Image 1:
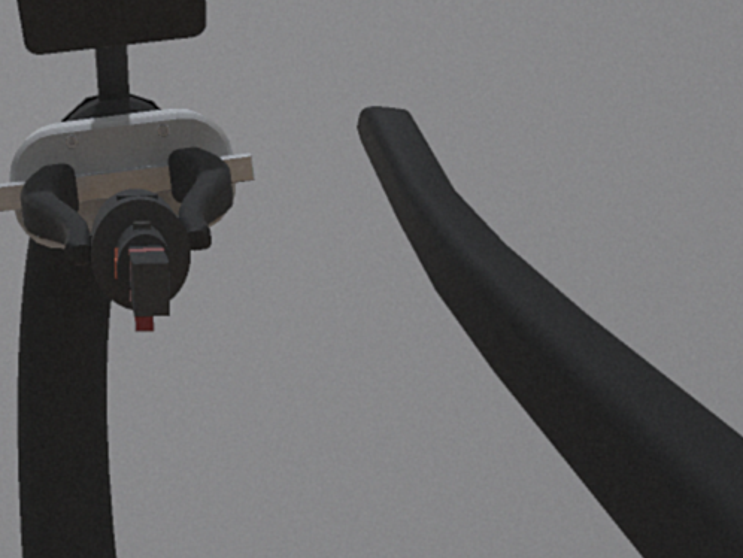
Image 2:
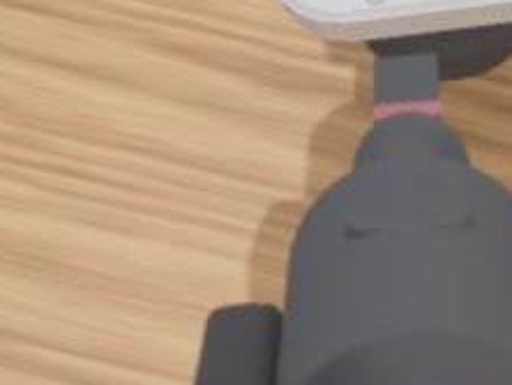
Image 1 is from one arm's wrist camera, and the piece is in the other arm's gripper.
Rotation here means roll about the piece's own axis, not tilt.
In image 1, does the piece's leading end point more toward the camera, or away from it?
toward

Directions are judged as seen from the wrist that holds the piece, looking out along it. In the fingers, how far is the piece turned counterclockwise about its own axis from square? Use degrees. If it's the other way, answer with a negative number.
5.5
